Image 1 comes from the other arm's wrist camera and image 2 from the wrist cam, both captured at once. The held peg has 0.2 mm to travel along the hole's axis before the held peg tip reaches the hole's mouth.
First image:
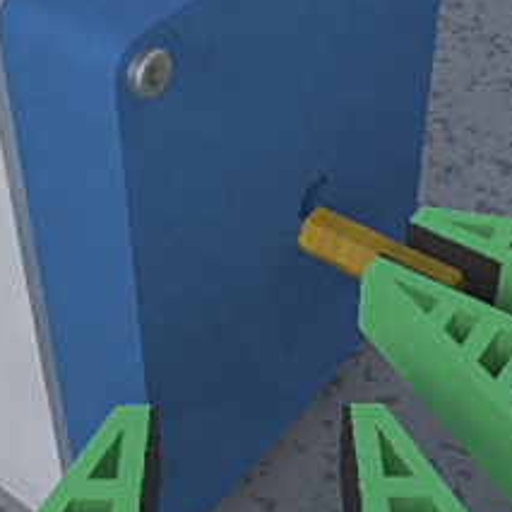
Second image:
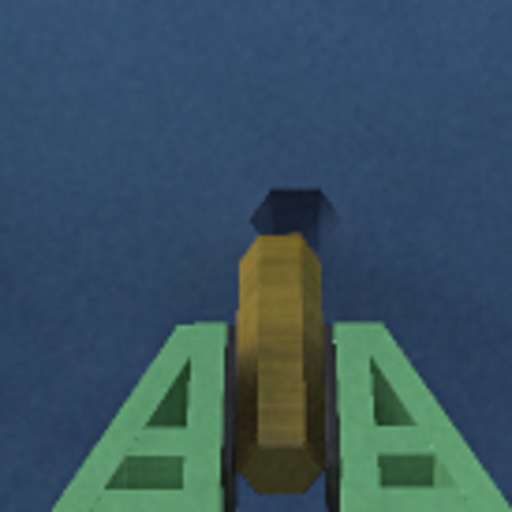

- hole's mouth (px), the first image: x=314, y=199
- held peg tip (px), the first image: x=309, y=227
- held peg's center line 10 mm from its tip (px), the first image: x=355, y=249
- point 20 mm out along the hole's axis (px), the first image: x=409, y=244
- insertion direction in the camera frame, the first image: [-0.80, -0.36, 0.48]
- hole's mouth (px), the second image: x=296, y=220
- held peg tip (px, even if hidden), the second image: x=280, y=258
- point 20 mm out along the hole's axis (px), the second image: x=296, y=351
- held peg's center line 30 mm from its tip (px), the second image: x=281, y=469
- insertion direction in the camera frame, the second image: [0.00, -0.50, 0.87]
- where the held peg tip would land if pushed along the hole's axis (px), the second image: x=280, y=257
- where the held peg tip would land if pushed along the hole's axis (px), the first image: x=308, y=227
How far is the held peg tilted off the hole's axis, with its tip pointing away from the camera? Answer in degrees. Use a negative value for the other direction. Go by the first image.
0
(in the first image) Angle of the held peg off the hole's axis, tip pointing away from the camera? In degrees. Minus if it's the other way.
0
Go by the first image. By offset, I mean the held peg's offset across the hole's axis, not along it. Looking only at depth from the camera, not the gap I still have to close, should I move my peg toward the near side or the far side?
Toward the near side.
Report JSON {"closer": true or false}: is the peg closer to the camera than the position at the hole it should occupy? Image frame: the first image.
{"closer": false}
